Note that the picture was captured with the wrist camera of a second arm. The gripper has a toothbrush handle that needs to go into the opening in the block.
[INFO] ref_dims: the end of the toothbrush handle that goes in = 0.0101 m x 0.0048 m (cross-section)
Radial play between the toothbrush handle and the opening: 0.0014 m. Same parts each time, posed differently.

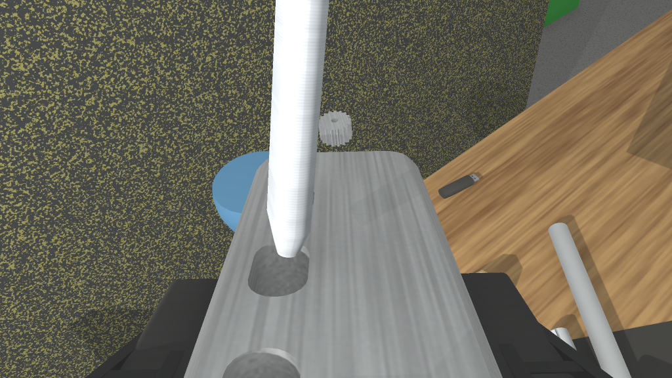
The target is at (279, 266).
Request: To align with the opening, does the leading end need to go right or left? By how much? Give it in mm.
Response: 1 mm left
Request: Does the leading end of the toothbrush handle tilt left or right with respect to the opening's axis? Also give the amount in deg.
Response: 6.5° left
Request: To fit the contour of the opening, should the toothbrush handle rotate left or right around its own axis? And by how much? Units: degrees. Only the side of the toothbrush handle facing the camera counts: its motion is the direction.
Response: 13.9° left
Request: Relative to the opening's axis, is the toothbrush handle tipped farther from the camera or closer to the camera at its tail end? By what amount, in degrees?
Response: 0.3° farther
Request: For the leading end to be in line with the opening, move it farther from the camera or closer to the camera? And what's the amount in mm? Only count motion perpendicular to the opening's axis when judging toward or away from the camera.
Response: 2 mm closer
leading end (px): (286, 245)

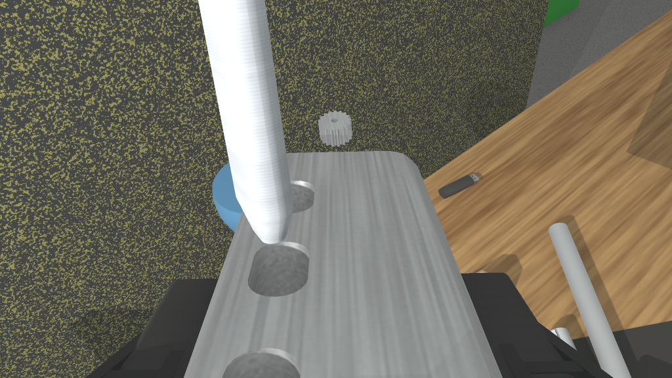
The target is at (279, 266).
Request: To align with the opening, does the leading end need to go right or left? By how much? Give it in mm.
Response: 1 mm right
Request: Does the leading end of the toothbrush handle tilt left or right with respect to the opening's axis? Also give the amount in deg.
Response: 4.0° right
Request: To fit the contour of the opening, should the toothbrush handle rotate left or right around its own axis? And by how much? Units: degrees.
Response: 26.6° left
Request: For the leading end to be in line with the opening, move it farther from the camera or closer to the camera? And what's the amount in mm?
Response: 4 mm farther
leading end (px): (268, 231)

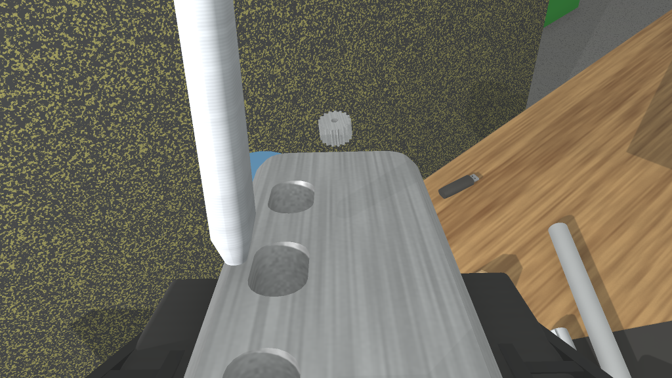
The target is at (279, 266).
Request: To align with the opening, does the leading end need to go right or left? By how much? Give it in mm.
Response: 5 mm right
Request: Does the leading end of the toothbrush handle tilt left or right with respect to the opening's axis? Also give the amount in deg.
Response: 0.5° right
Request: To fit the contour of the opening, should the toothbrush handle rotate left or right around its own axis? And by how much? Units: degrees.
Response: 1.4° left
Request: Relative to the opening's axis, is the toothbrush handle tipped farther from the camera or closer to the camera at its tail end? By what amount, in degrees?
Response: 1.2° closer
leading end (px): (237, 252)

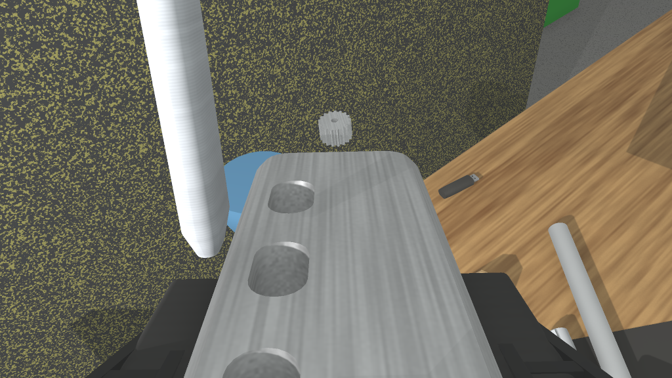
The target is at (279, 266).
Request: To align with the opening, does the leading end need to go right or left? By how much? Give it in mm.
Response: 9 mm right
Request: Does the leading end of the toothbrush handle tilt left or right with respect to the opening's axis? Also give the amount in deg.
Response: 1.2° right
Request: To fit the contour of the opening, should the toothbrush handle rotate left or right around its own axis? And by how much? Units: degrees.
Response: 1.3° right
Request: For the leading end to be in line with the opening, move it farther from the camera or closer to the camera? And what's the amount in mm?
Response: 4 mm closer
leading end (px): (211, 245)
